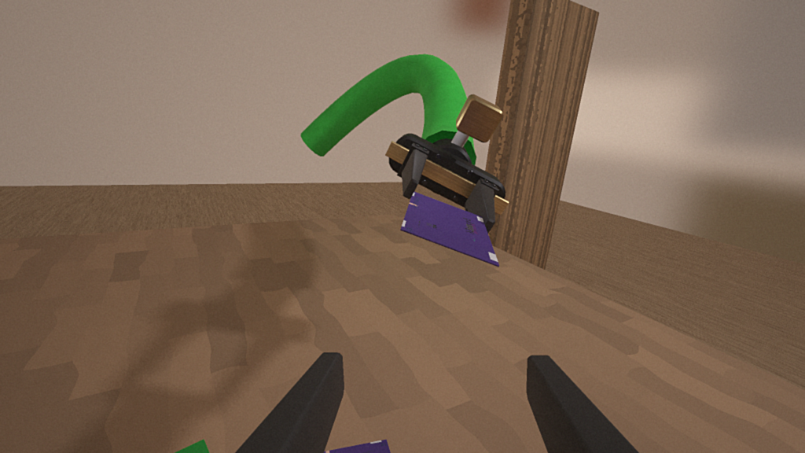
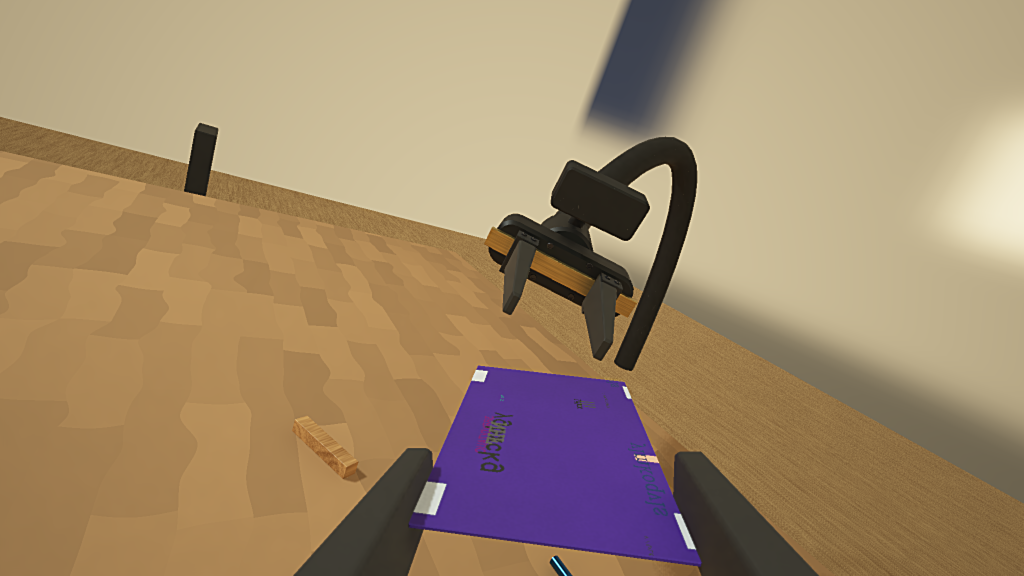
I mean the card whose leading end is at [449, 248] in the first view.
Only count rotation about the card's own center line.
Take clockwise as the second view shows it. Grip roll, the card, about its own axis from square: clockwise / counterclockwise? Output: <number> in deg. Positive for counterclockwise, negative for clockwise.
-6.7

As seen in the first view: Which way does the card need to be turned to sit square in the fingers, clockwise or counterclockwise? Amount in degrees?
clockwise, 6.7 degrees

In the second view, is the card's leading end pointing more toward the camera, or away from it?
away

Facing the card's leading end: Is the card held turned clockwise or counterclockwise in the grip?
counterclockwise

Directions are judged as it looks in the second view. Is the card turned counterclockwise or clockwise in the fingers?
clockwise
